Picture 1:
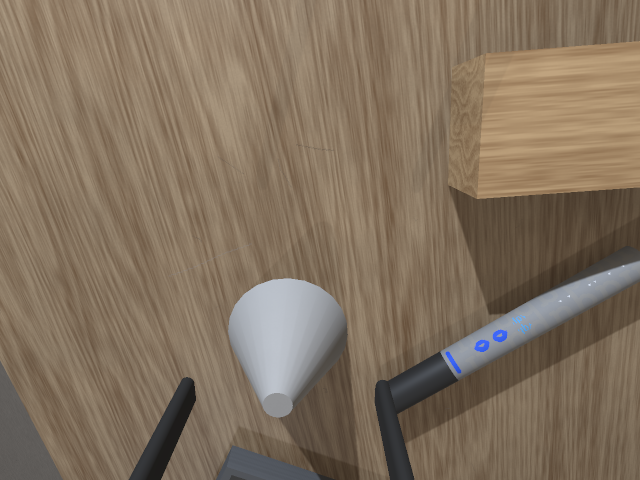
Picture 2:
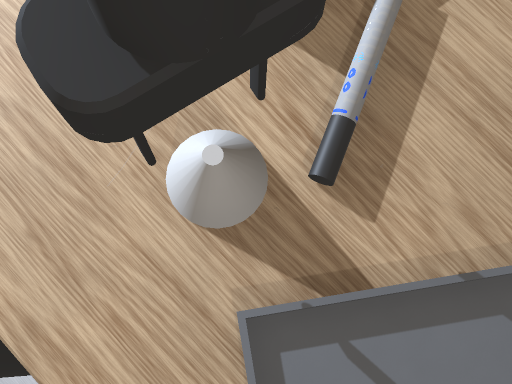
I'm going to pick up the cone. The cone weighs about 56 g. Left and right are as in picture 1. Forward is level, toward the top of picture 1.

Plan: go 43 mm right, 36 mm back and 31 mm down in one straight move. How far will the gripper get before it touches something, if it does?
About 30 mm
